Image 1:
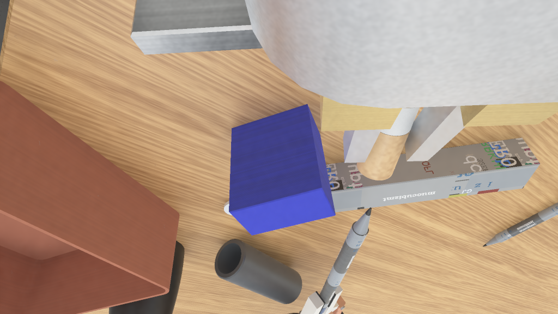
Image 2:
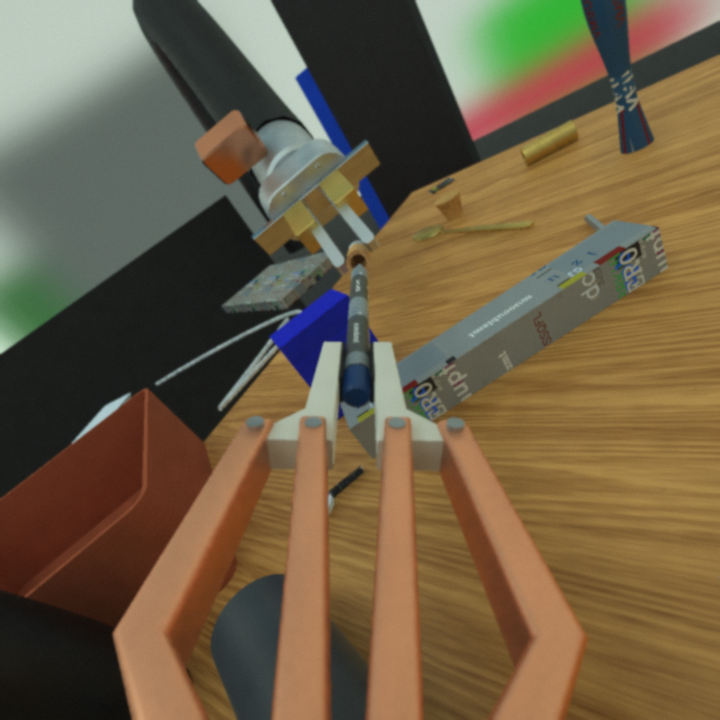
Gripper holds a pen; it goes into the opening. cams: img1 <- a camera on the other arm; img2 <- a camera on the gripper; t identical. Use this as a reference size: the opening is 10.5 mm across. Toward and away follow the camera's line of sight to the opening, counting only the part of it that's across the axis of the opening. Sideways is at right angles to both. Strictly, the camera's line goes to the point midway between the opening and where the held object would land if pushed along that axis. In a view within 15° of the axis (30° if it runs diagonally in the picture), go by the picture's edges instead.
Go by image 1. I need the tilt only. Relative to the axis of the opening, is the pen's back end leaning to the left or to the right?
Left
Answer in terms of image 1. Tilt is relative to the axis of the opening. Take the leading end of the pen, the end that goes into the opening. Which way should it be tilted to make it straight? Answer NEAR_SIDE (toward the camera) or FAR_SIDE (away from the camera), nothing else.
FAR_SIDE
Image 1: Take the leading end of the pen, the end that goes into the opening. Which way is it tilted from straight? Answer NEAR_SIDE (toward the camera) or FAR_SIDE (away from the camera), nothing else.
NEAR_SIDE
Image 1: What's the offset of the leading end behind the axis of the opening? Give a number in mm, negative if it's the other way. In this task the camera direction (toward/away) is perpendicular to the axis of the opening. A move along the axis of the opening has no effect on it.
-0.9
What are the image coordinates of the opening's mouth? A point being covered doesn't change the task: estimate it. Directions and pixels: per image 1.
(374, 167)
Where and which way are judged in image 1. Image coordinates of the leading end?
(370, 208)
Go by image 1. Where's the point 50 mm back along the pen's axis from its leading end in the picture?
(346, 255)
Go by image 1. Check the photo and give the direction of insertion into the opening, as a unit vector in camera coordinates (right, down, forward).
[0.06, -0.72, -0.69]
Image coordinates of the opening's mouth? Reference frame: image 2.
(358, 262)
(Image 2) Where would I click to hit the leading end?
(359, 263)
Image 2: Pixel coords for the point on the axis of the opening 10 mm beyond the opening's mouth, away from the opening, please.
(357, 265)
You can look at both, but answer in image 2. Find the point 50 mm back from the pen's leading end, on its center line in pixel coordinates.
(359, 293)
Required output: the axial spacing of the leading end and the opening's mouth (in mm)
25.4 mm
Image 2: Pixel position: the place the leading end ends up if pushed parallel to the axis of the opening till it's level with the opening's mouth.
(360, 255)
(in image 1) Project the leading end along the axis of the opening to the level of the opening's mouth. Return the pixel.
(384, 172)
